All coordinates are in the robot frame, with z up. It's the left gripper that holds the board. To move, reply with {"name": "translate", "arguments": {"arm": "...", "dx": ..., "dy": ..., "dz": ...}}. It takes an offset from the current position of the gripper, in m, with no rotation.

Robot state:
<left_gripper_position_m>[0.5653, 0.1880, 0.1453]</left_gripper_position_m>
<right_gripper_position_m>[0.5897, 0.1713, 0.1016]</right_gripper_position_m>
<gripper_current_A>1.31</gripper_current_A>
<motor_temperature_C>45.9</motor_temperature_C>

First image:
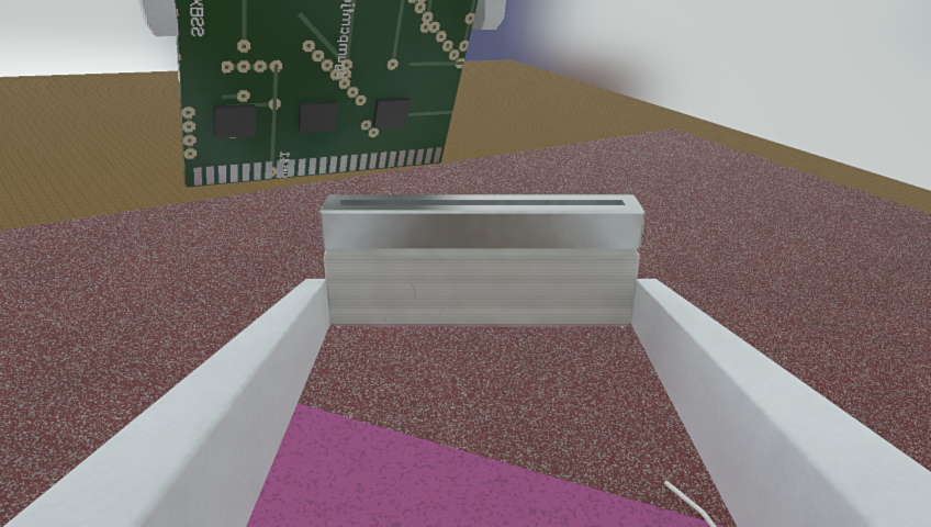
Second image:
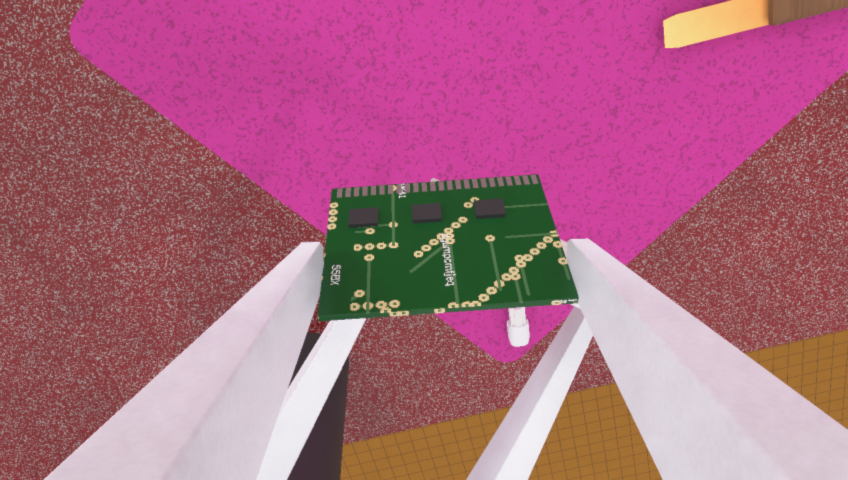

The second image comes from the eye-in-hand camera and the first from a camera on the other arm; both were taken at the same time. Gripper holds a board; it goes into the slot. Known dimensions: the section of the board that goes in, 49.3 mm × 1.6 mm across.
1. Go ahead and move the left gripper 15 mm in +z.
{"name": "translate", "arguments": {"arm": "left", "dx": 0.0000, "dy": 0.0000, "dz": 0.0150}}
